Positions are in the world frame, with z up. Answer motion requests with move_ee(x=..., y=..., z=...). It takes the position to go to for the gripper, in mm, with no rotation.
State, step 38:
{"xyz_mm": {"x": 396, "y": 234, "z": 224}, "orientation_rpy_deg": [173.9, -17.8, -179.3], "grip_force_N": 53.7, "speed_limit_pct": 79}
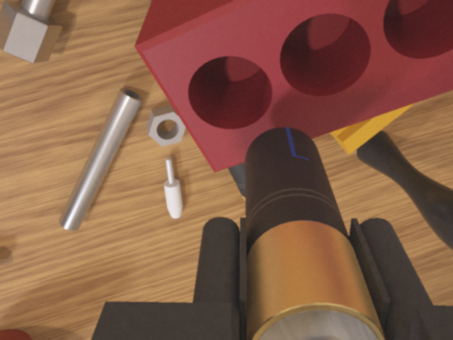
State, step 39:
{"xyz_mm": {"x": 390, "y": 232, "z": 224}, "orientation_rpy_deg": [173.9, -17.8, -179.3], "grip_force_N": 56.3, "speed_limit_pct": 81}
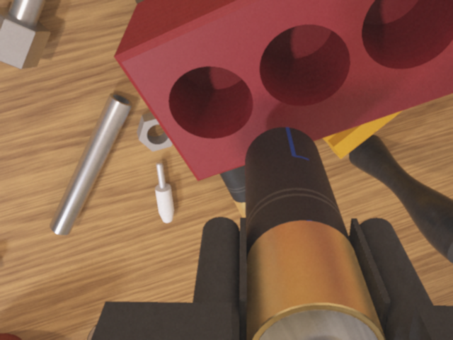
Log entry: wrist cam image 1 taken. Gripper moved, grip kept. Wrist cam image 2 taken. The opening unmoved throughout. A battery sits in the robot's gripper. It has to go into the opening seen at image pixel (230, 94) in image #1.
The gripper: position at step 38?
{"x": 396, "y": 234, "z": 224}
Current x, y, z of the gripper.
{"x": 390, "y": 232, "z": 224}
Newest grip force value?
56.3 N
